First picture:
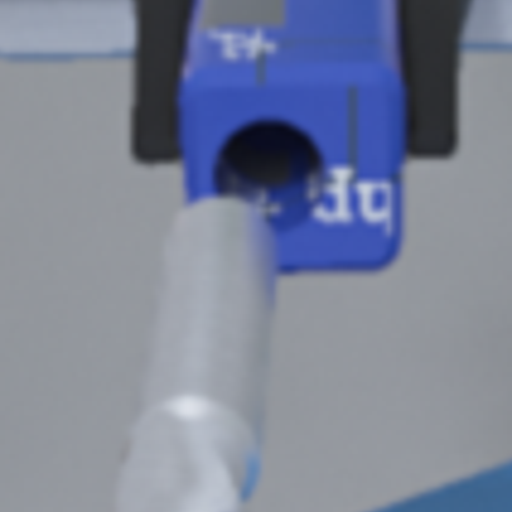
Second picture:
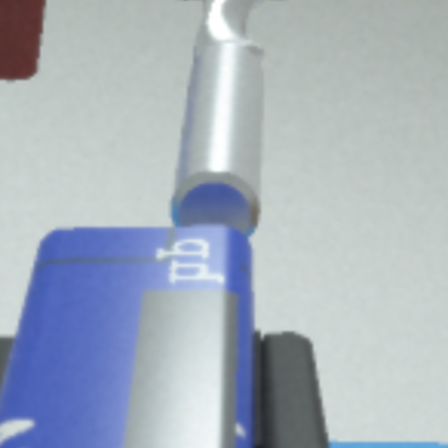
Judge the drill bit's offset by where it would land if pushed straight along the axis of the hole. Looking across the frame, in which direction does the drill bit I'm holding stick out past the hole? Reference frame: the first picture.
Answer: To the left.
